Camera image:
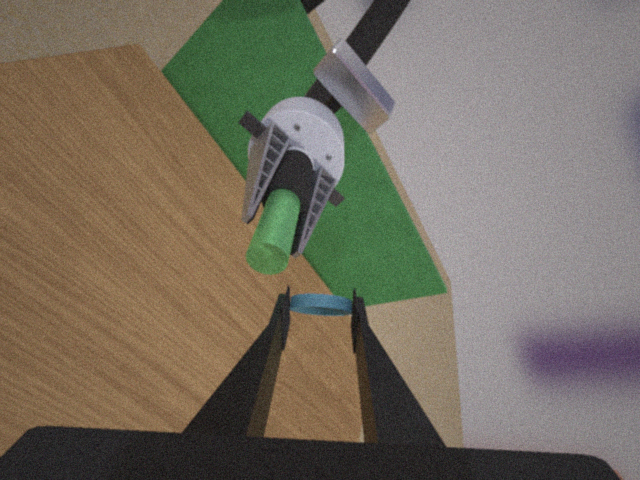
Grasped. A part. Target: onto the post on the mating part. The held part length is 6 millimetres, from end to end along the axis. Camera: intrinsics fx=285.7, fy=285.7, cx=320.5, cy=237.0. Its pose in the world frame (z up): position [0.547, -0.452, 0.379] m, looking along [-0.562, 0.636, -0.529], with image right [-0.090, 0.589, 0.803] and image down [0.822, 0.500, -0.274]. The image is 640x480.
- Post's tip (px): (266, 259)
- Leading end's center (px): (321, 299)
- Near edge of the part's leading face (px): (326, 294)
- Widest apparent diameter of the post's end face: 43 px
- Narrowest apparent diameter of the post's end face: 31 px
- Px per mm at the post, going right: 2.1
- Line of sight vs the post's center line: 44°
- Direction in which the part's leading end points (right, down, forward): [0.07, -0.92, 0.37]
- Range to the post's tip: 14.1 cm
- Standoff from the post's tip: 11.3 mm
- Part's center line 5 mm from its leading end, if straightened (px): (320, 308)
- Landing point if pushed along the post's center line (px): (322, 282)
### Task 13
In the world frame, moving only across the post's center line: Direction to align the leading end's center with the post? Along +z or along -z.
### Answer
-z
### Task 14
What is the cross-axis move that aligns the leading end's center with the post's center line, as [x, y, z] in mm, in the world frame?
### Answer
[-3.4, -27.0, -14.1]
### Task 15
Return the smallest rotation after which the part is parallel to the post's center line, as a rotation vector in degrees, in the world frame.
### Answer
[1, -19, -24]
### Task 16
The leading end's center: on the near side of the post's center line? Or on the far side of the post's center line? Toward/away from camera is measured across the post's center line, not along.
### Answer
Far side
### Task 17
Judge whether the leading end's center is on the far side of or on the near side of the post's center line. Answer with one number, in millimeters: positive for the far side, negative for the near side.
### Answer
9.5
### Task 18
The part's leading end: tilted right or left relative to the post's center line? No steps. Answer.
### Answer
Left
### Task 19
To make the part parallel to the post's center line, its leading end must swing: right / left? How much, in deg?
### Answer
4° right
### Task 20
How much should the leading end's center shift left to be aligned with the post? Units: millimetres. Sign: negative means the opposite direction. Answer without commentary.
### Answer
29.1
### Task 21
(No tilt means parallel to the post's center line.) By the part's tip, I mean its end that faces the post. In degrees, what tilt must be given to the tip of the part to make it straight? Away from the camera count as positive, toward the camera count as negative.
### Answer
+30°
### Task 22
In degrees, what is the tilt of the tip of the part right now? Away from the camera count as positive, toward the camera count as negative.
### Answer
-30°
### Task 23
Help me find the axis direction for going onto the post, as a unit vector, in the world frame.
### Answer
[-0.95, 0.23, -0.21]
